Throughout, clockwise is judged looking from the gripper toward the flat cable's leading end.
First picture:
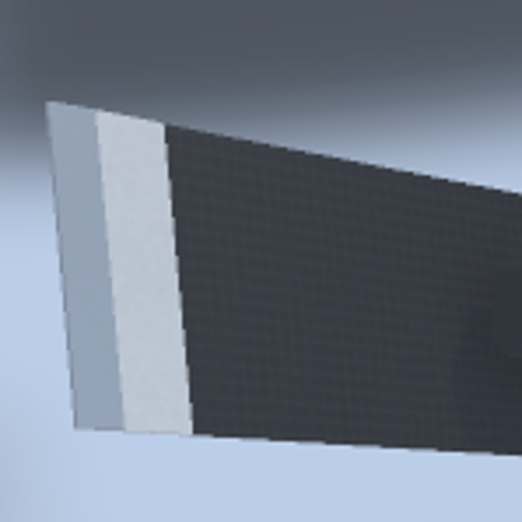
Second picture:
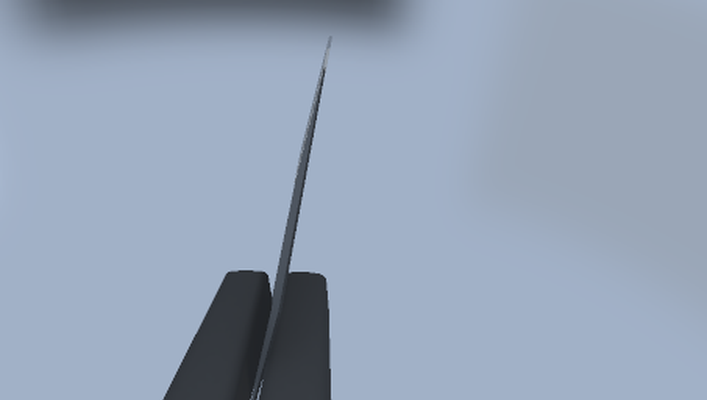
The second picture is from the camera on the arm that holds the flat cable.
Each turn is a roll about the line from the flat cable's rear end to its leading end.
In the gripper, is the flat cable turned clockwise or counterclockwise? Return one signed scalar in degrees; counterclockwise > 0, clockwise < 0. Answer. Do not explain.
-15
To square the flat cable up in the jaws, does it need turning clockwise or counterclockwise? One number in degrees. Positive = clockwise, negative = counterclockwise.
-15
